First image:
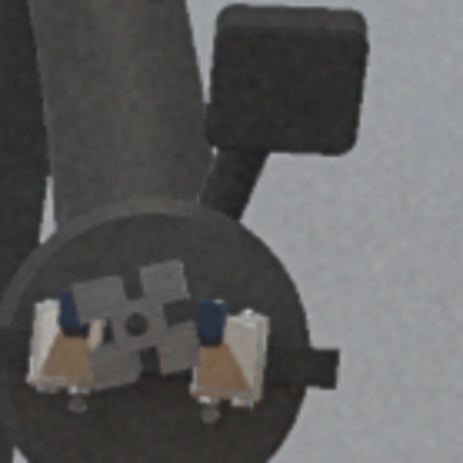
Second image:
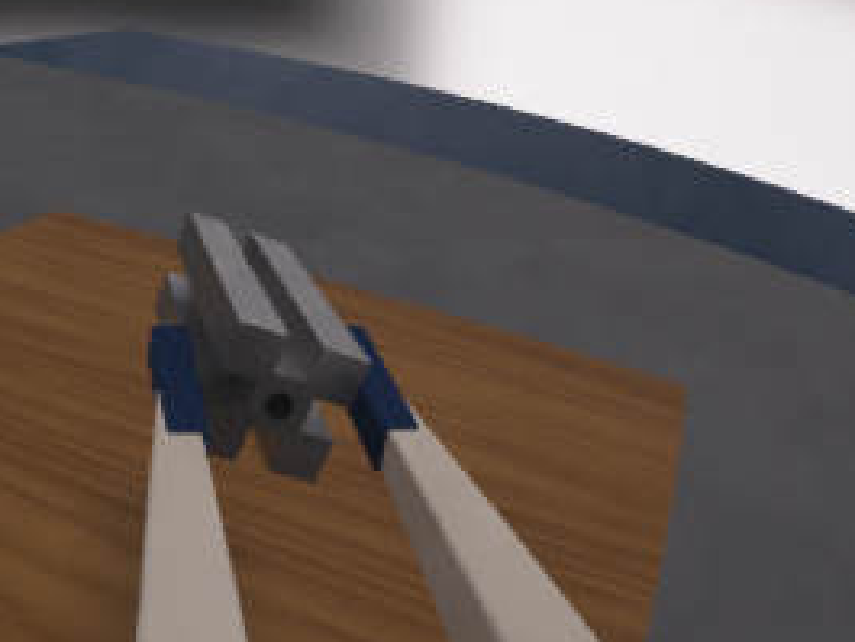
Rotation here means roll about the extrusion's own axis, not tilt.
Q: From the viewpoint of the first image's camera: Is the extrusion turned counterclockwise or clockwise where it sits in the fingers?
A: Counterclockwise
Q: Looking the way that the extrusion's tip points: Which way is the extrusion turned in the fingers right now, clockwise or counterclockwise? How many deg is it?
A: Clockwise, 18 degrees
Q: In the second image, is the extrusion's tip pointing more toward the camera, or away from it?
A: Away
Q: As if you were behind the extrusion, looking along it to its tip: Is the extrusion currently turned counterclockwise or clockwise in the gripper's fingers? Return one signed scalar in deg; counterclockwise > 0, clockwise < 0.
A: -18
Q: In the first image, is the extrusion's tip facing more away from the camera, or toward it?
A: Toward
